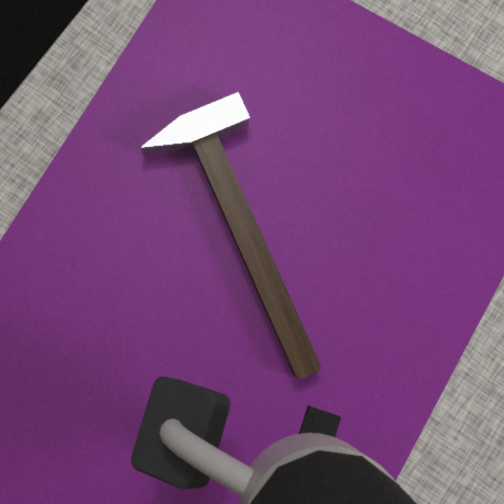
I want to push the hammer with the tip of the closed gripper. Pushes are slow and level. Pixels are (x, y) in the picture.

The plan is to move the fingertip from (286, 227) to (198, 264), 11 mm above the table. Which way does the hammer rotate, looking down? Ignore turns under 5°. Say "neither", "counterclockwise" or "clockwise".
clockwise
